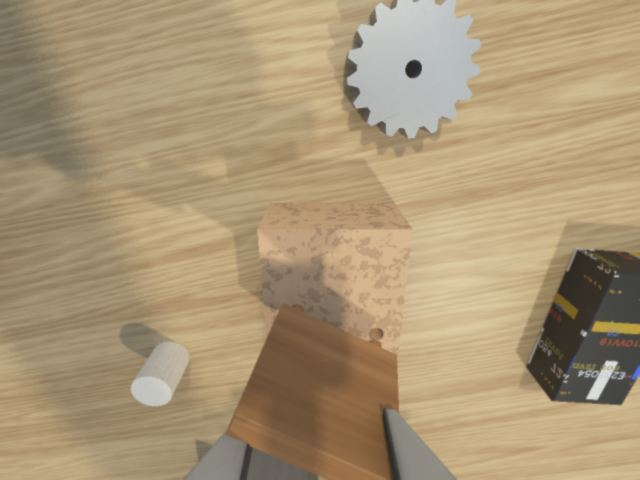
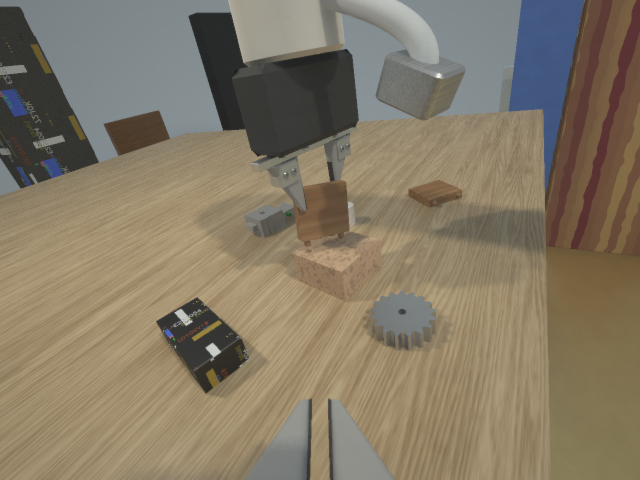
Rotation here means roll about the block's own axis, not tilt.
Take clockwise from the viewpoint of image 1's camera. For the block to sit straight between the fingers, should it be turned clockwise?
no
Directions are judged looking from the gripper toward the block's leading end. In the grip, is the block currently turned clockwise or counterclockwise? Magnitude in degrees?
23 degrees clockwise
